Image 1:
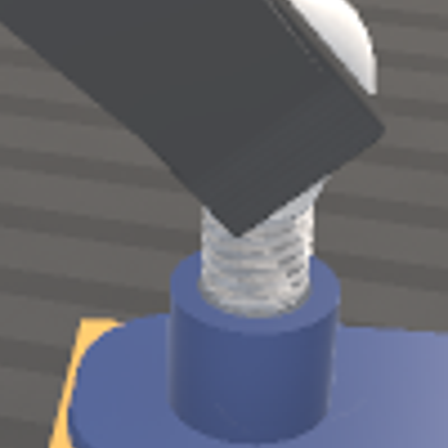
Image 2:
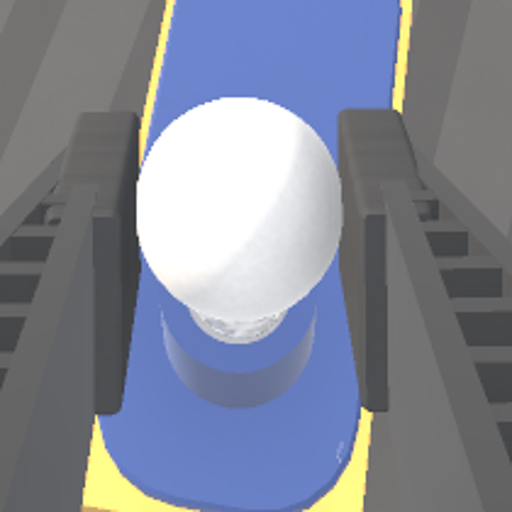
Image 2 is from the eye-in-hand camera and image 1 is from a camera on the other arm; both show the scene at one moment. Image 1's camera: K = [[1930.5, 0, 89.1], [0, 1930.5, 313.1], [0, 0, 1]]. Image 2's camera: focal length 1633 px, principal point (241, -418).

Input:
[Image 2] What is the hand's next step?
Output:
It's lined up and straight, so push it straight in.
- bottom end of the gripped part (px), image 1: (254, 285)
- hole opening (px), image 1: (254, 285)
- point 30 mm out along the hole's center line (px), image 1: (268, 37)
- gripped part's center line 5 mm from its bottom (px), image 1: (256, 246)
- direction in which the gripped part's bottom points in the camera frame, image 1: [0.00, 0.83, 0.56]
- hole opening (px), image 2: (238, 287)
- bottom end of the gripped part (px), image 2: (239, 287)
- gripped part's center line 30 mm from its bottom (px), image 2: (239, 191)
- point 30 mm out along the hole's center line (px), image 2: (237, 191)
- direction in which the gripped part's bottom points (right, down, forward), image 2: [0.00, 0.66, 0.75]
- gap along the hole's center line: 0.2 mm
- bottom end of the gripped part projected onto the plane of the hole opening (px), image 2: (239, 288)
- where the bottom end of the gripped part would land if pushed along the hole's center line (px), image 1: (254, 286)
